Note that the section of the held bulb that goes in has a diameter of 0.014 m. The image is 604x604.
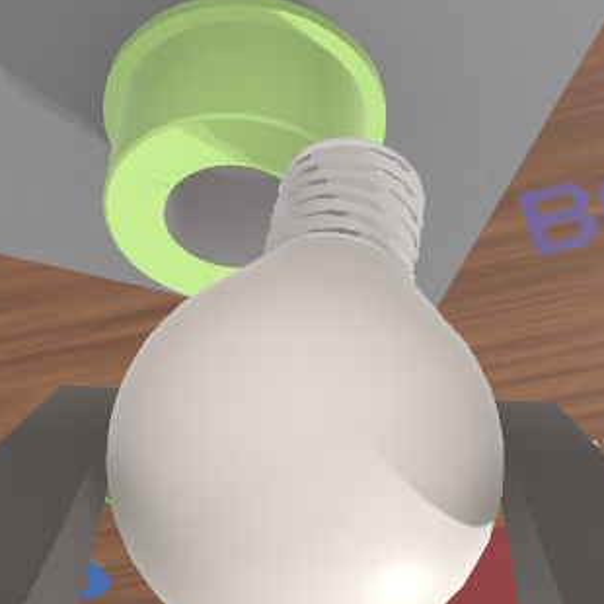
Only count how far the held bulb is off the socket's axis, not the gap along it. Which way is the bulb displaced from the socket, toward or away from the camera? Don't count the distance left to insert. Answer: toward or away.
toward
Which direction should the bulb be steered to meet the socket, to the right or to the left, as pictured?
It should be steered to the left.
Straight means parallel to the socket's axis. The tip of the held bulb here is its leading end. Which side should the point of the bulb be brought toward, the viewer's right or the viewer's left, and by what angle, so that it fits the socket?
The viewer's left, 7°
